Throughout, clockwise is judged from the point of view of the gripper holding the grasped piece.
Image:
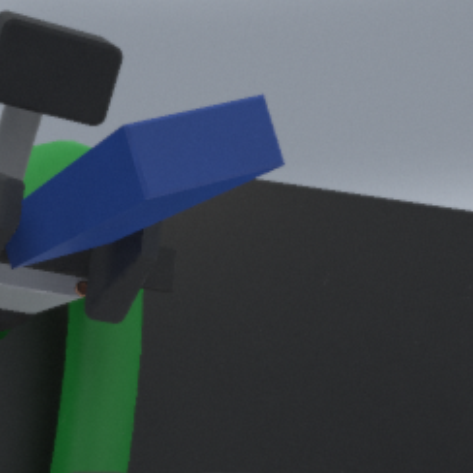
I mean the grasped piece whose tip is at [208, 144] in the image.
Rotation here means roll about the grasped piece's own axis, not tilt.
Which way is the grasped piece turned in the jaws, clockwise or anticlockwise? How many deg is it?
clockwise, 25°

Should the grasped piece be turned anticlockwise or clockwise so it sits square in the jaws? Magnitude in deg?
anticlockwise, 25°
